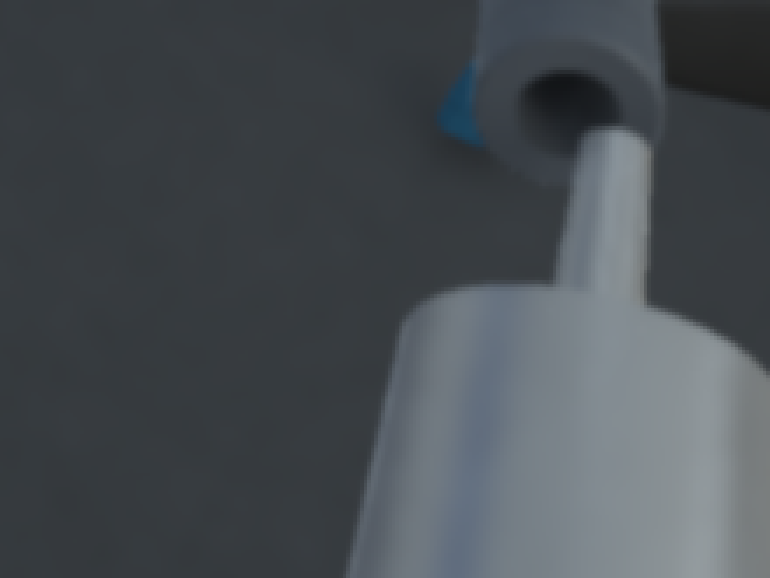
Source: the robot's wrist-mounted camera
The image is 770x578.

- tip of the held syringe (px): (616, 147)
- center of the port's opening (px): (568, 114)
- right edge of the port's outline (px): (623, 115)
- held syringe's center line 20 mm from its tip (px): (577, 470)
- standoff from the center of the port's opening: 2.9 mm
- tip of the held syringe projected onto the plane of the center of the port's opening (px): (614, 117)
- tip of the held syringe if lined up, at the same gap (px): (568, 143)
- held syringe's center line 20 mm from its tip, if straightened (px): (629, 406)
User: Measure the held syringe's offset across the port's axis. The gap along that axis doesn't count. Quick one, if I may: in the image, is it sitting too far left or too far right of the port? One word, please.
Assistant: right
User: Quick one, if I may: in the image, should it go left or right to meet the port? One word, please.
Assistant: left
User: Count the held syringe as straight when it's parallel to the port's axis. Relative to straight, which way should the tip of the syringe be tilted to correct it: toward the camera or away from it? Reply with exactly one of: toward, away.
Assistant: away
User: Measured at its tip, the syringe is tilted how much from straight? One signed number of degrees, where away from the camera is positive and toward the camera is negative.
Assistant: -19°
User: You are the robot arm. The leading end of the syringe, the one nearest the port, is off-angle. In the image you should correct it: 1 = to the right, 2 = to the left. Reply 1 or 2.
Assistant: 2
